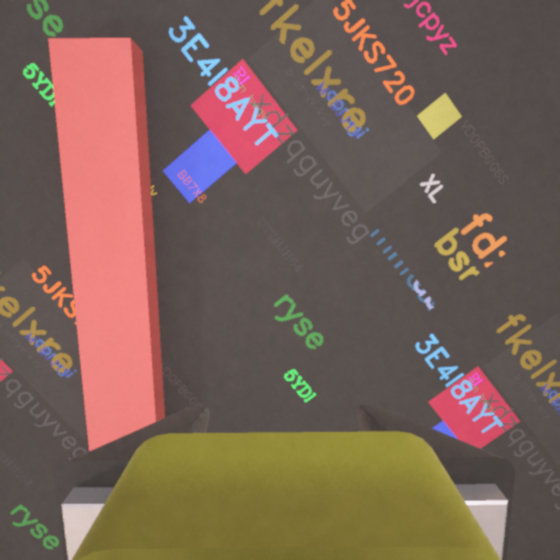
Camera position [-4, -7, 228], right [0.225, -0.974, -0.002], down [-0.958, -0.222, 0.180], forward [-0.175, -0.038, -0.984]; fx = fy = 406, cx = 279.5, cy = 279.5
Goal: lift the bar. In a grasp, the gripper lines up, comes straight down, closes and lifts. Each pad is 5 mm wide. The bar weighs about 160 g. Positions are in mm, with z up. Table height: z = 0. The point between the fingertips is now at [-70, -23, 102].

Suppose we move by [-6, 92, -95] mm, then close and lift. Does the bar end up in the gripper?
Yes

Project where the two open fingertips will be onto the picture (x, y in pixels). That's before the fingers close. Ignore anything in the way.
[75, 304] and [164, 303]

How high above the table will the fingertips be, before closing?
6 mm
